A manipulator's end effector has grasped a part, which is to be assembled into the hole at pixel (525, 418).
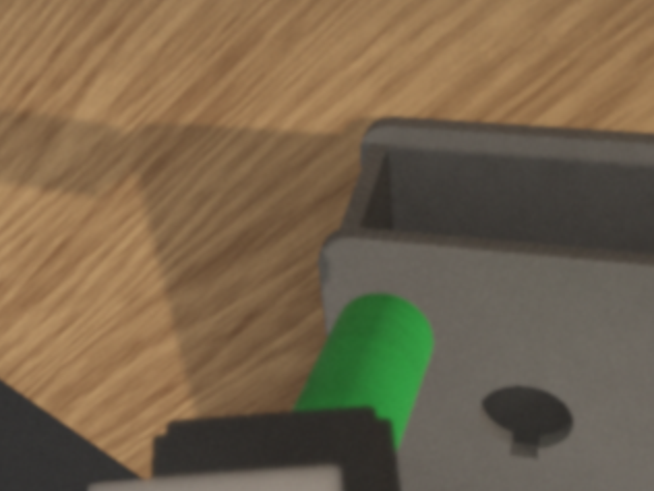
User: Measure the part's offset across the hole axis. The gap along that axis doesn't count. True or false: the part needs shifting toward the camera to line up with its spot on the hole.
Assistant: False

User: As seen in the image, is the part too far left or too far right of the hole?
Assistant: Too far left

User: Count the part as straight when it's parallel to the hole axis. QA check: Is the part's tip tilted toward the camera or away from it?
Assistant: The tip is tilted 14.8° away from the camera.

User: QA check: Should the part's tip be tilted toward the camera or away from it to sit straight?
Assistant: The tip should be tilted 14.8° toward the camera.

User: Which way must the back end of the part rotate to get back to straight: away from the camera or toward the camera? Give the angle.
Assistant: Away from the camera, 14.8°
